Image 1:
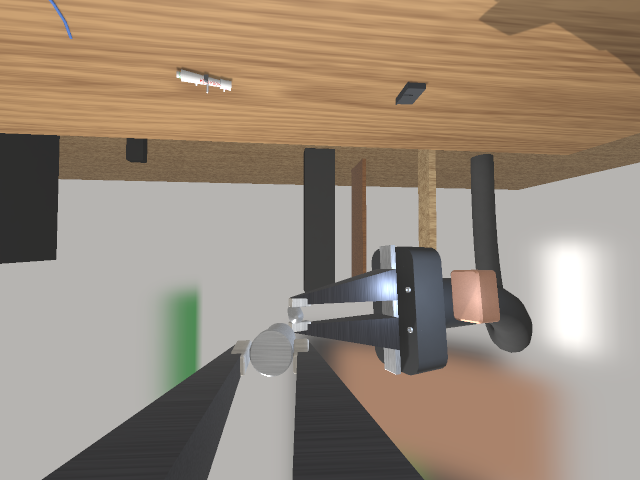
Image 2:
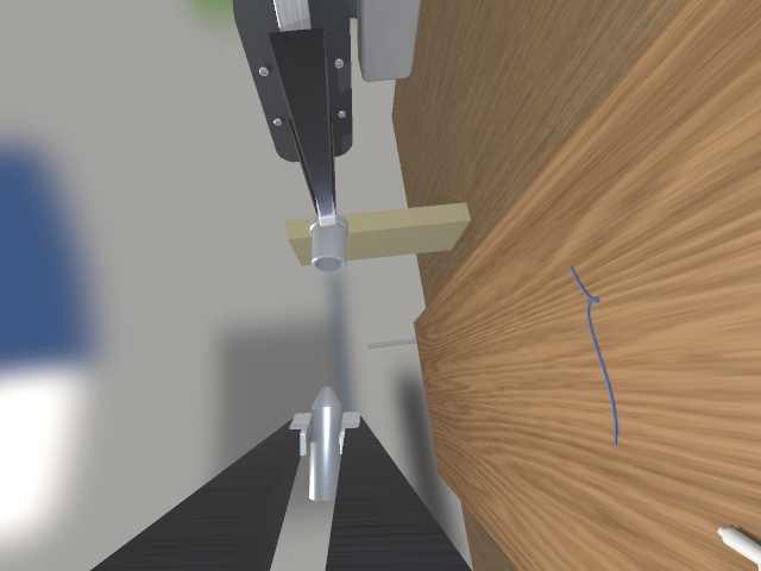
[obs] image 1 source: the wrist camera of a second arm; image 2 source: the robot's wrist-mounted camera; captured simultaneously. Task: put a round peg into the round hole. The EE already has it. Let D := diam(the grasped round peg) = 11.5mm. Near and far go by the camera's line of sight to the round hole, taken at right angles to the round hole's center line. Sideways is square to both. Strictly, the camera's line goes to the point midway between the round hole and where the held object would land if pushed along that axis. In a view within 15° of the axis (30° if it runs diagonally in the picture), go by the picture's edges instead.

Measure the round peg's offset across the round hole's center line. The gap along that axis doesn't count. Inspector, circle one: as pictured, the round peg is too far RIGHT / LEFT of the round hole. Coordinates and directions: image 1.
Right
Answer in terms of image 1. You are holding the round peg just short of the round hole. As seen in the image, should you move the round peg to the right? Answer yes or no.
No
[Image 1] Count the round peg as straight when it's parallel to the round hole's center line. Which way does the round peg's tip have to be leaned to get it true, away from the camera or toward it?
Away
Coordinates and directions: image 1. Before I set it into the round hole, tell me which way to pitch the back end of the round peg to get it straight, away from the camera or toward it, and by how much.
Toward the camera by 6°
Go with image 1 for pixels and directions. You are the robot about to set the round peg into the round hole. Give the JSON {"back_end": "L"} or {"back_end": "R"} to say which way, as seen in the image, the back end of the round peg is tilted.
{"back_end": "L"}
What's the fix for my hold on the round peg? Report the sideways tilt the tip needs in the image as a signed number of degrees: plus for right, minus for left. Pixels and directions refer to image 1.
-7°
